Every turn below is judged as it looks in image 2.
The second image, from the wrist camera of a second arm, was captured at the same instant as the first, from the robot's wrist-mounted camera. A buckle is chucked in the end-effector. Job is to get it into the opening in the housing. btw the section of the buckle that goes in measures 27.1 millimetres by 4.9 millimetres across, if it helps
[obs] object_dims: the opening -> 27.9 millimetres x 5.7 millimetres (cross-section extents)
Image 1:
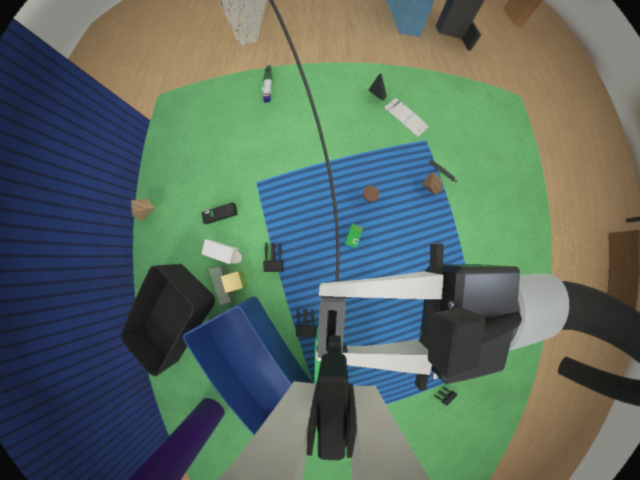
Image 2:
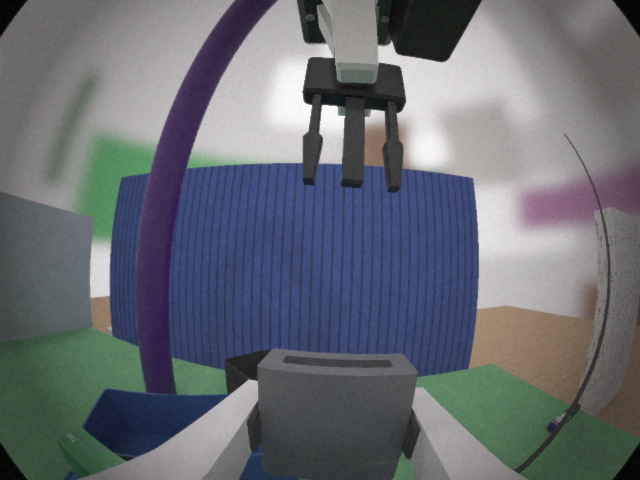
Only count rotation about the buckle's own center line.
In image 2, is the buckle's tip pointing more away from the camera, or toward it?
Toward
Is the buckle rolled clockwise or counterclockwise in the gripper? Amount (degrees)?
Clockwise, 3.2 deg
